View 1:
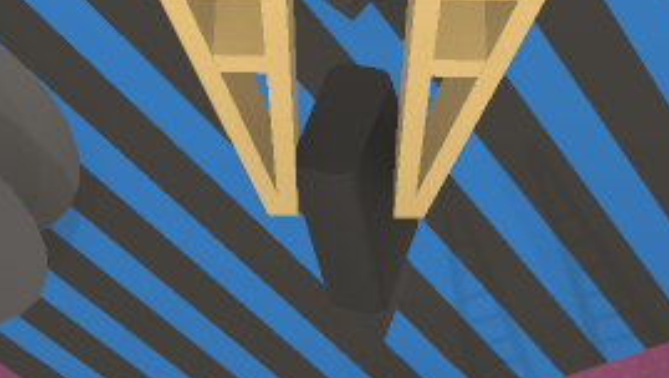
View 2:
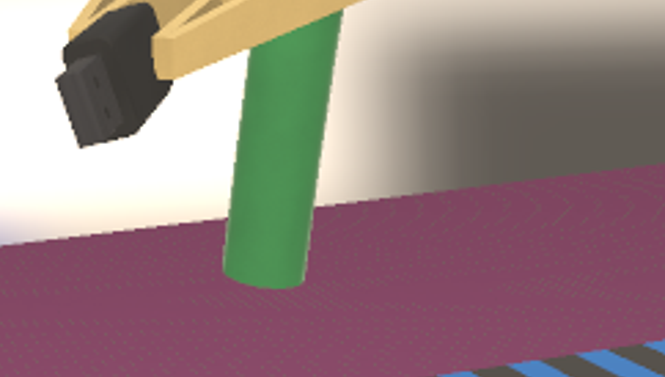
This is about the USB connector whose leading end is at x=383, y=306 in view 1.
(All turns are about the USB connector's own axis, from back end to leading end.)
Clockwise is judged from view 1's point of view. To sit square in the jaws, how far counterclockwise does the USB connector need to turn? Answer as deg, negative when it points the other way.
18.5
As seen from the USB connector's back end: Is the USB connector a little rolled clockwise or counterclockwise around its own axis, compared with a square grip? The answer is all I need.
Clockwise
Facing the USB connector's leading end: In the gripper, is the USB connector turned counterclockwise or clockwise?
Counterclockwise
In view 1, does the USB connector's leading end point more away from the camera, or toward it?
Away
